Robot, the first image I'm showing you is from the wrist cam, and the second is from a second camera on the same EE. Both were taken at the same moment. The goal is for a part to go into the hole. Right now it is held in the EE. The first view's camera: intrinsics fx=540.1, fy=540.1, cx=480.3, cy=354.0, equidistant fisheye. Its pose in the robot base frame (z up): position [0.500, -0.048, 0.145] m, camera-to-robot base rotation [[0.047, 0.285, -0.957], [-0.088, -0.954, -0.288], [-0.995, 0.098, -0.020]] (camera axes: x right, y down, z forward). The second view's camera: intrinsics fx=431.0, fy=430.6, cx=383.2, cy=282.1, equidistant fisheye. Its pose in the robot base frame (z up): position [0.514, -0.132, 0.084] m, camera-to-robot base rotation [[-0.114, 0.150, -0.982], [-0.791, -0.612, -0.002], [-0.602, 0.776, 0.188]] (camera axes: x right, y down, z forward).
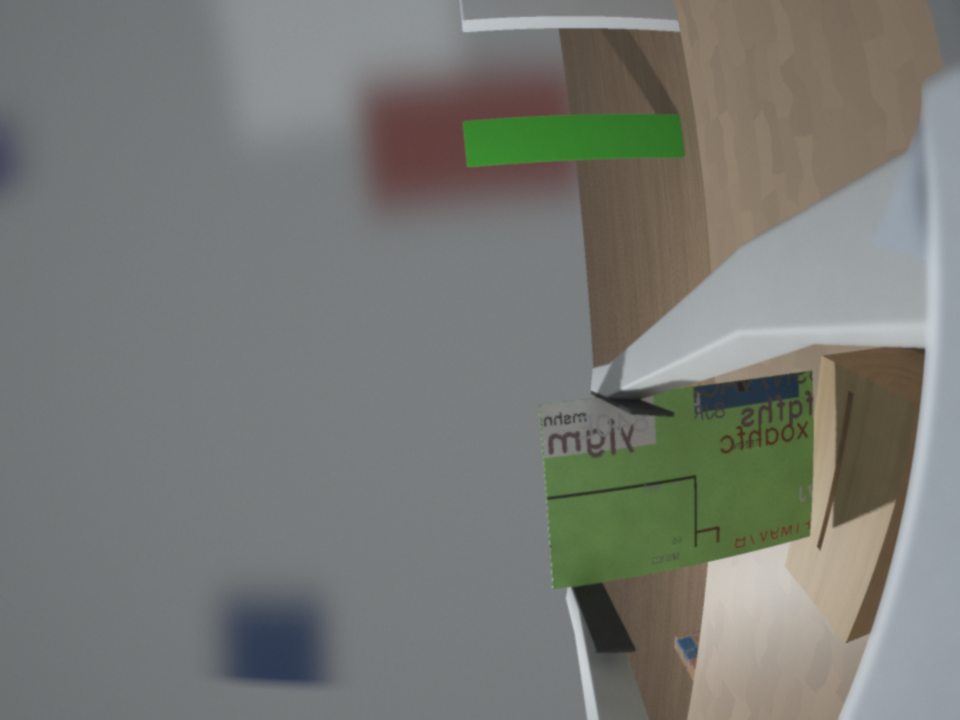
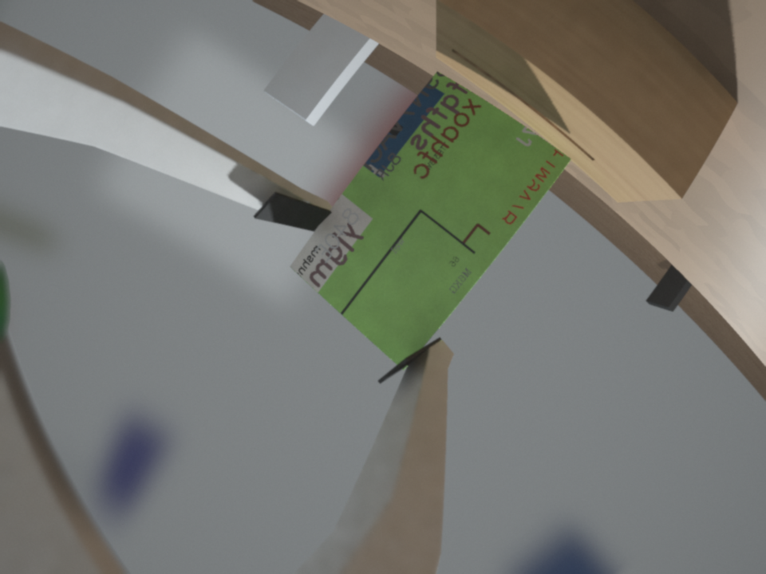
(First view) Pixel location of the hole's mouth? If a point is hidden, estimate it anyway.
(835, 476)

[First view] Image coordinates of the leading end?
(813, 456)

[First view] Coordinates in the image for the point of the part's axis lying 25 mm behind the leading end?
(747, 469)

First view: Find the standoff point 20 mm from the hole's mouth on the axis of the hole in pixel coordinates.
(784, 489)

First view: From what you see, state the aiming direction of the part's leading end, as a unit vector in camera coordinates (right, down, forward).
[1.00, -0.10, 0.02]

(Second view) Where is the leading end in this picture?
(502, 111)

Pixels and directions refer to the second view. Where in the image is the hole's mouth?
(525, 102)

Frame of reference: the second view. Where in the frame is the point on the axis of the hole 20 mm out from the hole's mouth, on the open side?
(487, 151)

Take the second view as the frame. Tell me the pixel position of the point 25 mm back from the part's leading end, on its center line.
(456, 169)

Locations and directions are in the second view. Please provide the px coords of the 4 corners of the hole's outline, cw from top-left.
(452, 48), (595, 159), (592, 160), (452, 51)

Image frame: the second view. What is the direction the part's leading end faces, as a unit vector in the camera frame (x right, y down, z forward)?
[0.60, -0.78, -0.19]

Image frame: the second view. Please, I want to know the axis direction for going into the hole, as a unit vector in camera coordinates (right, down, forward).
[0.60, -0.78, -0.19]

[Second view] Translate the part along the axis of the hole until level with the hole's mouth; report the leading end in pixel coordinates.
(510, 101)

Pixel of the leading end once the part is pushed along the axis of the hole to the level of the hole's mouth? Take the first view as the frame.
(823, 453)

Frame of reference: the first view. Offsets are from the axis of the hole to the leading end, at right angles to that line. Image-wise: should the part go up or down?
Down

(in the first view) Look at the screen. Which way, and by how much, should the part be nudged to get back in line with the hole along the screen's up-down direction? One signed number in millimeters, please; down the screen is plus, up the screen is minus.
+8.0 mm

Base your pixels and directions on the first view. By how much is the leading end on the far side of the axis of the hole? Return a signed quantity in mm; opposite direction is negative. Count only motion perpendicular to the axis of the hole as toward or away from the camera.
4.5

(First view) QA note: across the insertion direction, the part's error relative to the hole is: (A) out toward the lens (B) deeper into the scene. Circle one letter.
B

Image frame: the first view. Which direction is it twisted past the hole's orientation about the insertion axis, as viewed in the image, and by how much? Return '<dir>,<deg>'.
counterclockwise,15

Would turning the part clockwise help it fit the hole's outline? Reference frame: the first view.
Yes.
